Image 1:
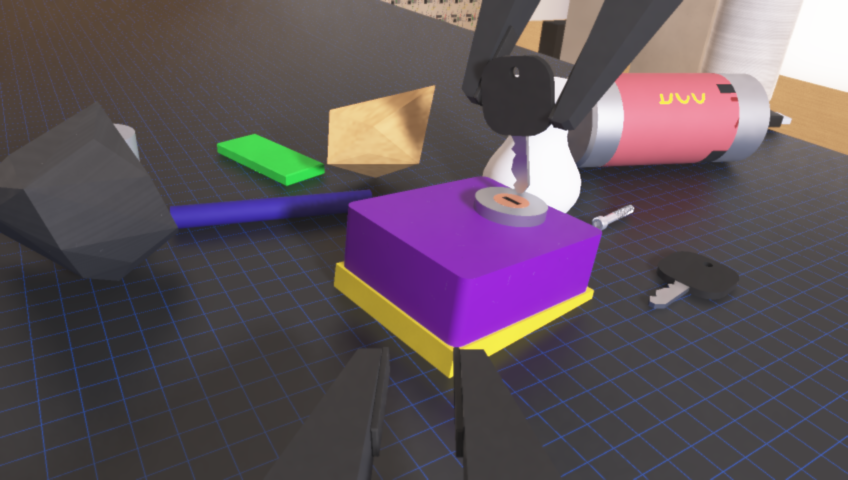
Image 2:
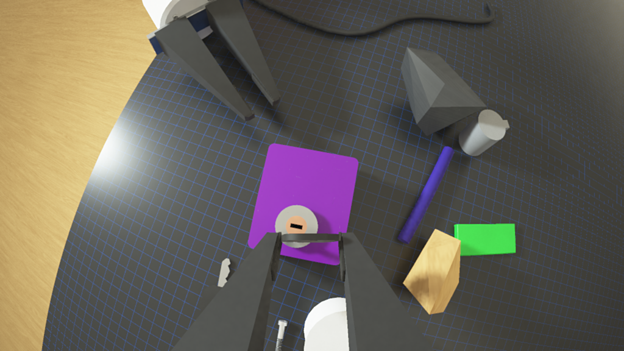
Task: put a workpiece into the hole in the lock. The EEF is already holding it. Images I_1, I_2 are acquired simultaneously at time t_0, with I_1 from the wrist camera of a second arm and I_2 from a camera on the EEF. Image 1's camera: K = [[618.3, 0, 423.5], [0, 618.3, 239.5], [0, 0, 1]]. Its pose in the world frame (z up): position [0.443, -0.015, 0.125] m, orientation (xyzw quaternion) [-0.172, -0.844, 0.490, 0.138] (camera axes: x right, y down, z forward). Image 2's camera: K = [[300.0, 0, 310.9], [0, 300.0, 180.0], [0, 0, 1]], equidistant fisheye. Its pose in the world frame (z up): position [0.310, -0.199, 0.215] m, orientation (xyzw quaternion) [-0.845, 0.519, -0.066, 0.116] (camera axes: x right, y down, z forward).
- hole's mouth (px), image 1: (511, 200)
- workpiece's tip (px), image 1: (521, 192)
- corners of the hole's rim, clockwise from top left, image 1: (501, 197), (506, 196), (521, 203), (517, 205)
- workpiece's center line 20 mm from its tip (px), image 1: (518, 139)
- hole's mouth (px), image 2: (296, 226)
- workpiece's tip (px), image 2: (298, 241)
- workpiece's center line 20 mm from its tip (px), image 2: (304, 239)
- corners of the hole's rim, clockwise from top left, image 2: (290, 223), (302, 225), (302, 229), (289, 227)
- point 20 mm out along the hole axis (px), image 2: (293, 225)
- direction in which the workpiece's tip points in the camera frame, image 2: [-0.20, 0.24, 0.95]
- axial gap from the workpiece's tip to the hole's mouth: 0 mm
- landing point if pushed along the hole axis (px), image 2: (298, 241)
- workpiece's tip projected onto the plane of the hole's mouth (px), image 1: (520, 193)

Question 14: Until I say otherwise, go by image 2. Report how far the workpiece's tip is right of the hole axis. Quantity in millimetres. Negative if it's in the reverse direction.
1

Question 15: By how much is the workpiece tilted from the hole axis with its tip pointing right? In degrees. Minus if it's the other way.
-13.1

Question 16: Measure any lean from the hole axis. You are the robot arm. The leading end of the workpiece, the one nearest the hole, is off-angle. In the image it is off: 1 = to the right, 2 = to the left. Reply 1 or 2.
2

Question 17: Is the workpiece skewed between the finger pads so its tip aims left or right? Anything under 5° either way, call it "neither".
left

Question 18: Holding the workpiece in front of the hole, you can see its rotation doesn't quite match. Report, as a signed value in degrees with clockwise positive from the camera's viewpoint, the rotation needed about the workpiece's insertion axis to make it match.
+10.9 degrees

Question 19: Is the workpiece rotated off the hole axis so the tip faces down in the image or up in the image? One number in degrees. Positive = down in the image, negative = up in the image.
3.2

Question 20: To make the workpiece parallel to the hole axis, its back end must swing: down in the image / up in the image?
down

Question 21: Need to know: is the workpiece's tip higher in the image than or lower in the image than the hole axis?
lower

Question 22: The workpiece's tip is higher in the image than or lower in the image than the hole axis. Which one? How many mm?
9 mm lower
